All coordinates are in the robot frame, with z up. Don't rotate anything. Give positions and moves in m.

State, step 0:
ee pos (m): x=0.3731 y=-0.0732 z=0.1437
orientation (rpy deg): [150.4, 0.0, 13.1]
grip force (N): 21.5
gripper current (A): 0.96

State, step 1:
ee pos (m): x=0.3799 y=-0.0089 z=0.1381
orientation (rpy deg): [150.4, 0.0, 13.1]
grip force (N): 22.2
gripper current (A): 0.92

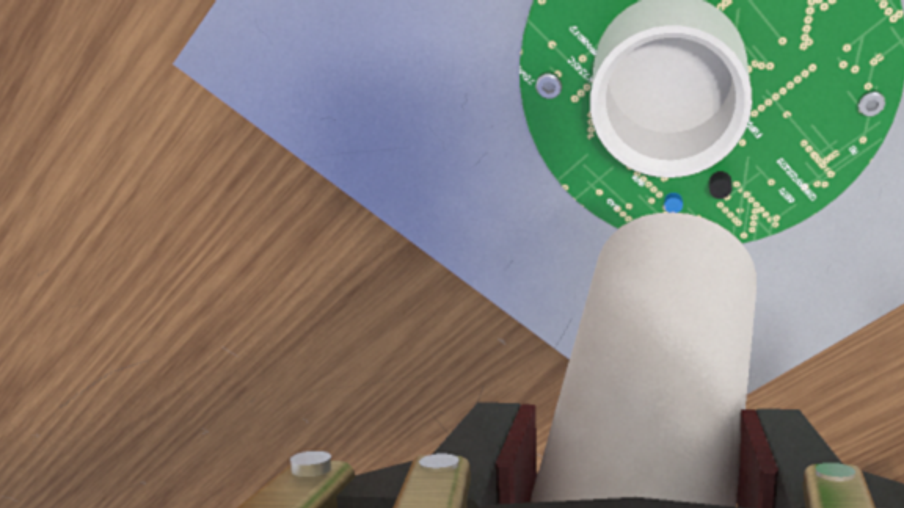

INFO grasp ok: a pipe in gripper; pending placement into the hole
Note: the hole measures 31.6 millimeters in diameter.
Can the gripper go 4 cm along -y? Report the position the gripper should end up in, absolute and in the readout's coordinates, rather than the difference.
x=0.3799 y=-0.0489 z=0.1381
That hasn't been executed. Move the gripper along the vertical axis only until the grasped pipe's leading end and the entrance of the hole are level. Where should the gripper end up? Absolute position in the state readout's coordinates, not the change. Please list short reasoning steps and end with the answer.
Now at x=0.3799 y=-0.0089 z=0.1381
Move by x=0.0000 y=0.0000 z=-0.0723
x: 0.3799 + 0.0000 = 0.3799
y: -0.0089 + 0.0000 = -0.0089
z: 0.1381 - 0.0723 = 0.0658
Final answer: x=0.3799 y=-0.0089 z=0.0658
